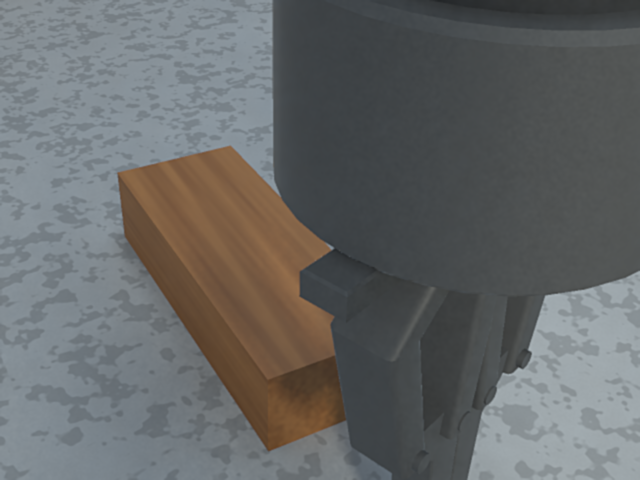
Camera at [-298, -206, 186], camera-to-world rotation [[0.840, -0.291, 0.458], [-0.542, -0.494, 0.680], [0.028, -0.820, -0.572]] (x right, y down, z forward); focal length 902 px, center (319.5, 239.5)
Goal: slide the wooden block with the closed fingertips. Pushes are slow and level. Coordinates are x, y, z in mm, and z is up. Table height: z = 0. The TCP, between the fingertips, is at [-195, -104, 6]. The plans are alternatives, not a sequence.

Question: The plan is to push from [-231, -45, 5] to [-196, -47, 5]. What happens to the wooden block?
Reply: It slides, and turns counterclockwise by about 20° (seen from above).

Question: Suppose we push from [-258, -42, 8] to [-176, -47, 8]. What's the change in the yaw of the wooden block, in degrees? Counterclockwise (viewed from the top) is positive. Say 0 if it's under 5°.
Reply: 36
